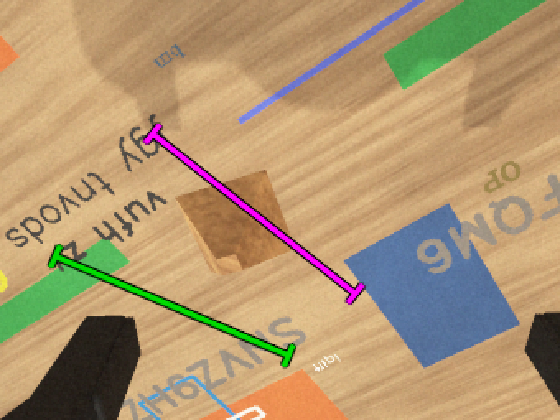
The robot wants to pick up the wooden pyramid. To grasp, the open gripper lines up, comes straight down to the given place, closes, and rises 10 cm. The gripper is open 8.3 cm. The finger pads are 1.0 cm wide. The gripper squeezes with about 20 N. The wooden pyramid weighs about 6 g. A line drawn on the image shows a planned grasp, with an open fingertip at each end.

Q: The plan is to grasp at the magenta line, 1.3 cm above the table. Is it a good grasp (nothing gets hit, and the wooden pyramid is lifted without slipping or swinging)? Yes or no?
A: No
